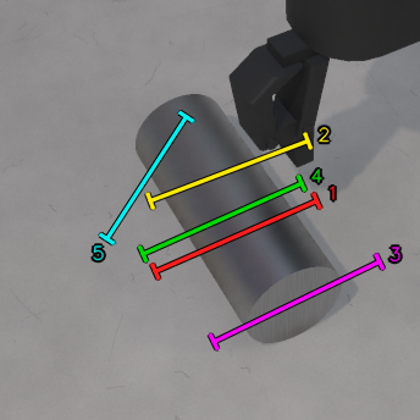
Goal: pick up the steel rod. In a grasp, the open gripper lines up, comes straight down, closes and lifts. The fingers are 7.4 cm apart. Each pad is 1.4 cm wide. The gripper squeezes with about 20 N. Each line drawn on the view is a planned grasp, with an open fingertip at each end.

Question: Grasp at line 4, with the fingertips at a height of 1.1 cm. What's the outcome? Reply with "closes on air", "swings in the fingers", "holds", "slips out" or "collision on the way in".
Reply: holds
